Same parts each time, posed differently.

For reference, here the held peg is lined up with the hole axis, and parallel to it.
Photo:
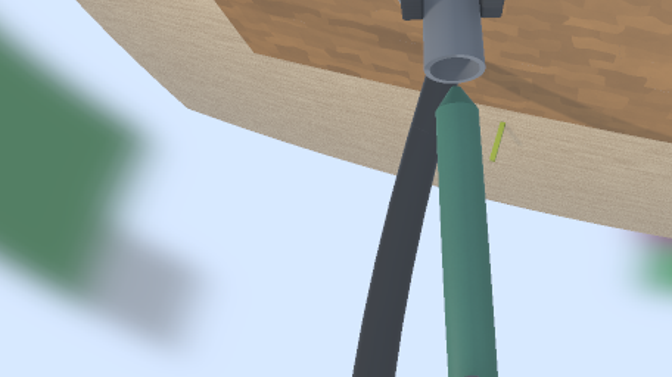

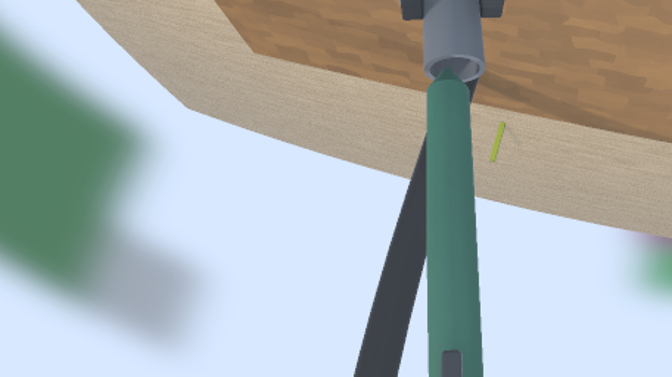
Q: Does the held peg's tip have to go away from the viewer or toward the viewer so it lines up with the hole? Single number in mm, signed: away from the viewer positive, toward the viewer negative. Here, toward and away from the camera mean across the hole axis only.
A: 0.1

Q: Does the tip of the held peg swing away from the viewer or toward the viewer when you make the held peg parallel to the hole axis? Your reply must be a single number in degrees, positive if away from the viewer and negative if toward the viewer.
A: -8

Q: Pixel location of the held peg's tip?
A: [447, 71]

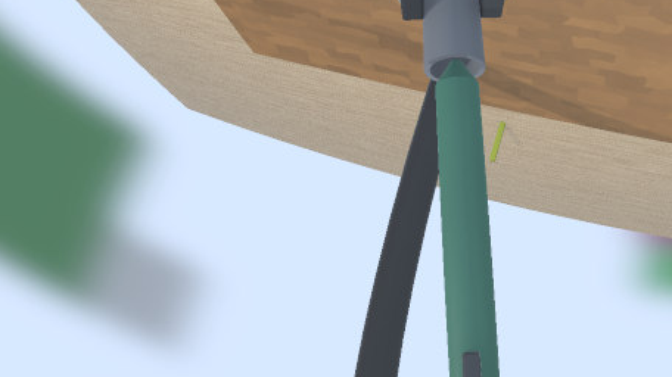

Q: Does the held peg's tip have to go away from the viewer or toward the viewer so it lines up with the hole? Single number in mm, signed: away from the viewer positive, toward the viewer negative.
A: 5.3

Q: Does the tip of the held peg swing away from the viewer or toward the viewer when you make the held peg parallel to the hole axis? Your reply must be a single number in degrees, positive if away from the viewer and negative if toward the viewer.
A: 3

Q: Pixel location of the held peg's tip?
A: [455, 61]
